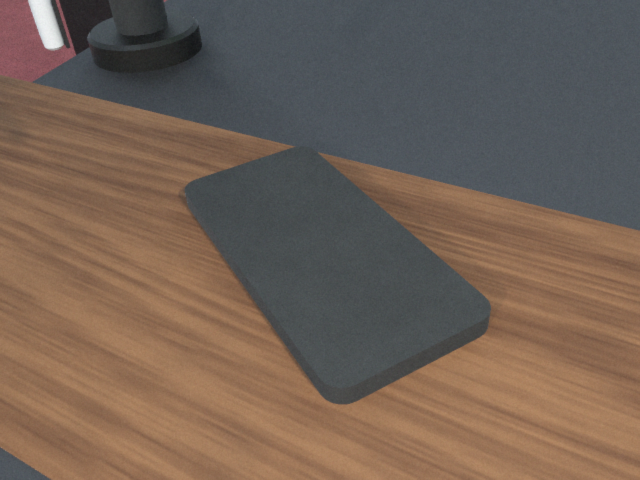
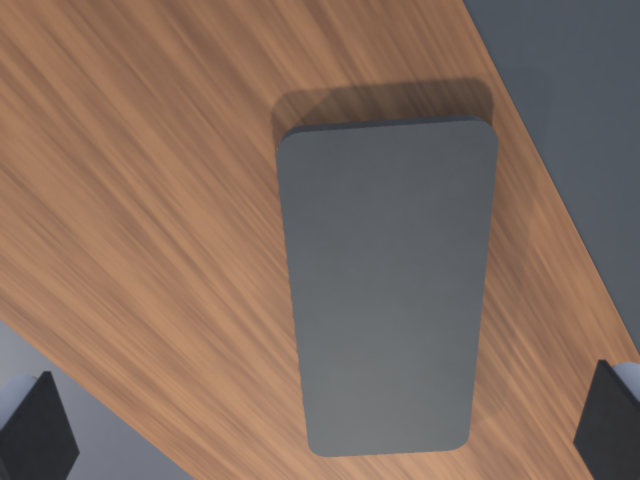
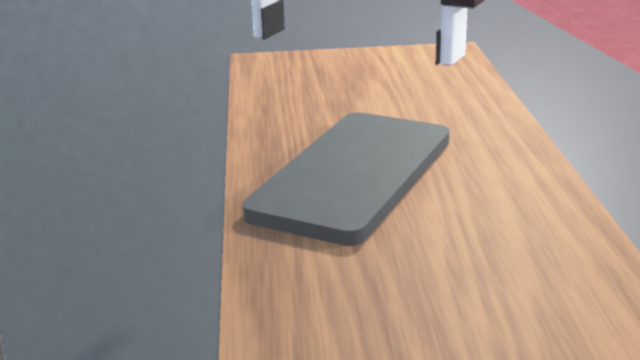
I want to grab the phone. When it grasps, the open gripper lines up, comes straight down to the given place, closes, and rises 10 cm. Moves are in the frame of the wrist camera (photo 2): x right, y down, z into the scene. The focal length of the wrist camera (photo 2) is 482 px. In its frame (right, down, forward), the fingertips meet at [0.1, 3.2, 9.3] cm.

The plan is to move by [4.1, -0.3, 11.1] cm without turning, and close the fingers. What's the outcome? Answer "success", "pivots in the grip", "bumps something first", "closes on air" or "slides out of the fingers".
bumps something first
